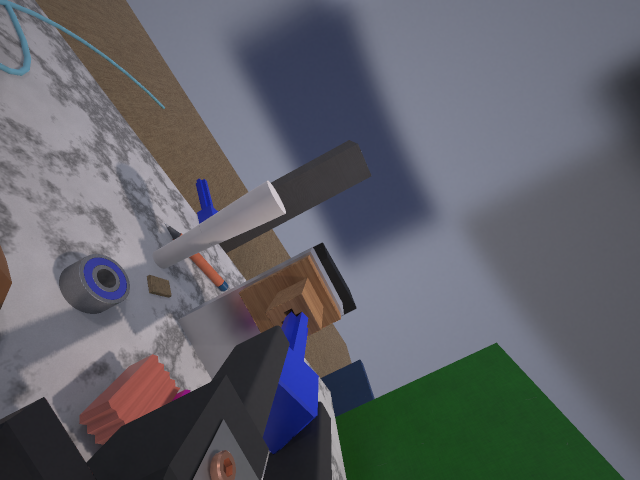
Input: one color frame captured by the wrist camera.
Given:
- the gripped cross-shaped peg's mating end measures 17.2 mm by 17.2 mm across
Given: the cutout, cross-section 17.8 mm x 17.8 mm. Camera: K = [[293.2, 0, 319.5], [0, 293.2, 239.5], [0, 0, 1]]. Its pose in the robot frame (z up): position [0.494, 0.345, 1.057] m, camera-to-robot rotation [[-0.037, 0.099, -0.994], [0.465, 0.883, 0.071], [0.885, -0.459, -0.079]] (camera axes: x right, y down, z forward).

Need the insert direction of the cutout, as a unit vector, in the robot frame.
[-1.00, 0.00, 0.00]
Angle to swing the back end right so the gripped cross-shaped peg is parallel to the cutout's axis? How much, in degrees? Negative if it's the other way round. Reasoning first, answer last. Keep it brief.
Tip at [296, 323]
50 mm back along its center line: [288, 357]
If it were straight, that would be at [286, 357]
The difference has a component of 1.7 px right
At about 1.83 px/mm, that's 1.7 / 1.83 = 0.9 mm
Its back end leans asin(0.9 / 50) = 1° that way, so its tip points left
=> -1
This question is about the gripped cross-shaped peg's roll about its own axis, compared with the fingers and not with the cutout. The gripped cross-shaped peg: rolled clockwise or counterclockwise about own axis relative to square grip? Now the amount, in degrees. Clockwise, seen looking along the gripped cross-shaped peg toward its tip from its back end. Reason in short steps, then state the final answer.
Across its tip, its midline runs from [288, 314] to [305, 331]
Square in the fingers, that would run from [291, 312] to [302, 333]
So it's rolled about 17° counterclockwise
=> 17 degrees counterclockwise
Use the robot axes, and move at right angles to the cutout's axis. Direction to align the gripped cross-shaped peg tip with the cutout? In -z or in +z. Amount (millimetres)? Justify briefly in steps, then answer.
Move right ≈ -2.8 mm, along [0.00, 0.71, 0.70]
Move away from the camera ≈ 0.6 mm, along [0.00, 0.70, -0.71]
z: -2.8 × 0.7 + 0.6 × -0.71 = -2.4 mm
=> 2.4 mm -z
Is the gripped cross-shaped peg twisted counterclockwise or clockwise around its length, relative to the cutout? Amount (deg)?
17 degrees counterclockwise
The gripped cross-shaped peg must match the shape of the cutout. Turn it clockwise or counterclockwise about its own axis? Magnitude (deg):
17 degrees clockwise
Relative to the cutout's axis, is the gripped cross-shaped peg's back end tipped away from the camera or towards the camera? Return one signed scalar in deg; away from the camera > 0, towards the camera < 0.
-1
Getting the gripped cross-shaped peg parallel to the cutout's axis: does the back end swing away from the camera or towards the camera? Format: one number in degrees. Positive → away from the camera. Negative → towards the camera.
+1
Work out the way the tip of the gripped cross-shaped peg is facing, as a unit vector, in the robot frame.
[-1.00, 0.00, -0.03]
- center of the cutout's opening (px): [293, 320]
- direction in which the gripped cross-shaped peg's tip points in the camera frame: [0.01, -0.09, 1.00]
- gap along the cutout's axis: 3.2 mm
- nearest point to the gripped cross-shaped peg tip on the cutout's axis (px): [292, 322]
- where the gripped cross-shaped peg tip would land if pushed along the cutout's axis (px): [297, 321]
